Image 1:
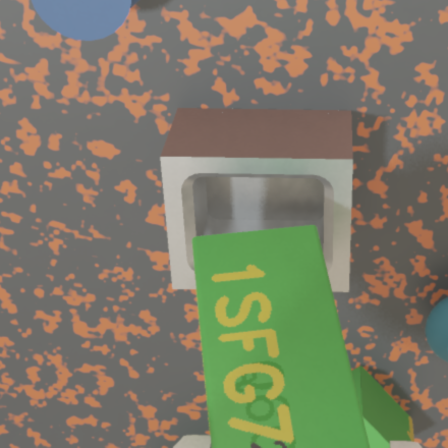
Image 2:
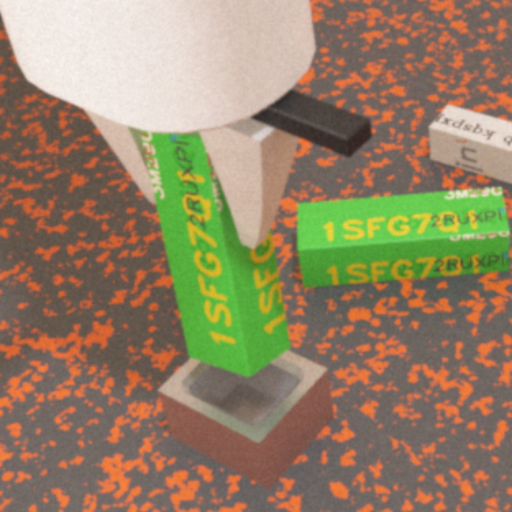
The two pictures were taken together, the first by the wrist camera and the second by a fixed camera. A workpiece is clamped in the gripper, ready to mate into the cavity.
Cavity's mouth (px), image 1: x=258, y=227
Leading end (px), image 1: x=255, y=262
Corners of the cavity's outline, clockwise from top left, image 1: x=190, y=181, x=324, y=183, x=323, y=270, x=196, y=268
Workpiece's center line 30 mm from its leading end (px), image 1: x=276, y=390
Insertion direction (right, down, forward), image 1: [0.02, -0.50, 0.87]
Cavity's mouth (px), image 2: x=242, y=379
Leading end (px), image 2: x=240, y=352
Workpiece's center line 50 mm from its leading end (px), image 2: x=209, y=194
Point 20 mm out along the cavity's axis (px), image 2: x=232, y=333
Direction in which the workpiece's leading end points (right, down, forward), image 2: [0.08, 0.86, 0.51]
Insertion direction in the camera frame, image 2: [0.04, 0.68, 0.73]
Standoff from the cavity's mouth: 11 mm
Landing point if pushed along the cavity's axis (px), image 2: x=245, y=376
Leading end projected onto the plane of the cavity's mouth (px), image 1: x=259, y=233
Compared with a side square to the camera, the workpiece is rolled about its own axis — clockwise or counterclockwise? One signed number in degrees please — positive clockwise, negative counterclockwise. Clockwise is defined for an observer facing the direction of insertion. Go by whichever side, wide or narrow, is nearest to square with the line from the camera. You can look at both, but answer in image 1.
6
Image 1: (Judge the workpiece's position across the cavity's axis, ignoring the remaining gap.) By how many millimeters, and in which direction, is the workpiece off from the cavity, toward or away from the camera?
1 mm away from the camera
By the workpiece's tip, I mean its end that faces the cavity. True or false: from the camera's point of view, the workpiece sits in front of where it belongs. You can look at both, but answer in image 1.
False
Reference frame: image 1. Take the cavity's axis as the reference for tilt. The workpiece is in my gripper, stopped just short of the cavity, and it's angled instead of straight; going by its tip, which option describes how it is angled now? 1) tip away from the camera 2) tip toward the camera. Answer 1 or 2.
2
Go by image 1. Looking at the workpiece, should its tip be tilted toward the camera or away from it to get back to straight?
away
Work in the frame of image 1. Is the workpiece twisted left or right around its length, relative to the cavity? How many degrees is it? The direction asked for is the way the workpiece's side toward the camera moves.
Right, 1 degree
